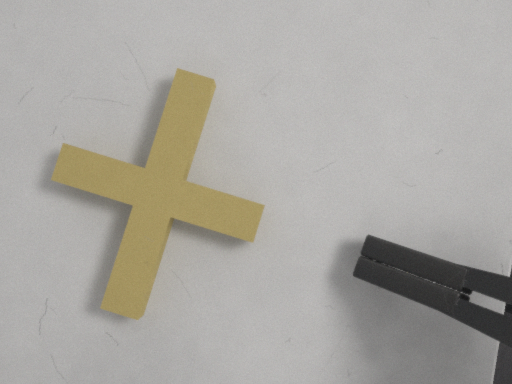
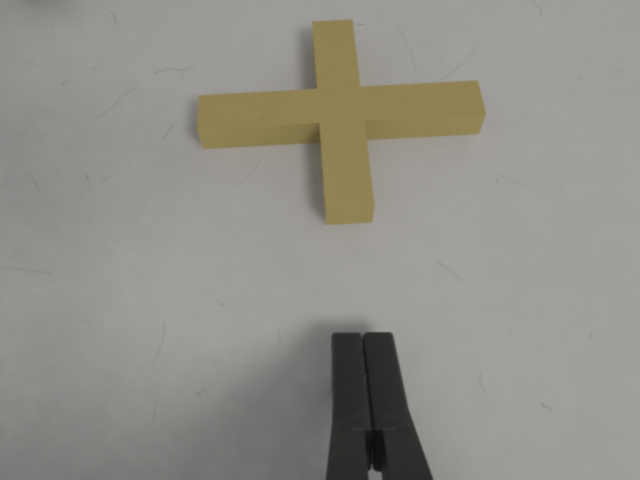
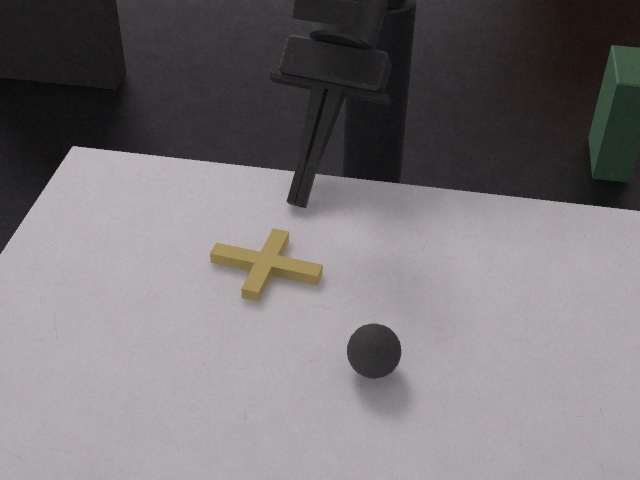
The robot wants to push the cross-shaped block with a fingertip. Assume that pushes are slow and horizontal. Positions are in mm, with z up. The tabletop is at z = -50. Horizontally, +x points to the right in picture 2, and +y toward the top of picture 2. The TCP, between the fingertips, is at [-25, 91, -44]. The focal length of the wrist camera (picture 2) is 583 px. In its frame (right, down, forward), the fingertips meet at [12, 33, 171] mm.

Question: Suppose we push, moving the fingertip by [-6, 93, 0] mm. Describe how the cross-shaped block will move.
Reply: It slides along with almost no turn.

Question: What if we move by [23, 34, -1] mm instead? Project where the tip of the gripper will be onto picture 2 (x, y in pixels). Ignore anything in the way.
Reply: [429, 249]

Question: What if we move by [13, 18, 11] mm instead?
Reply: [406, 278]

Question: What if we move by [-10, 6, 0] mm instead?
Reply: [327, 330]

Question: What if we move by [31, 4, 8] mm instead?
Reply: [471, 329]
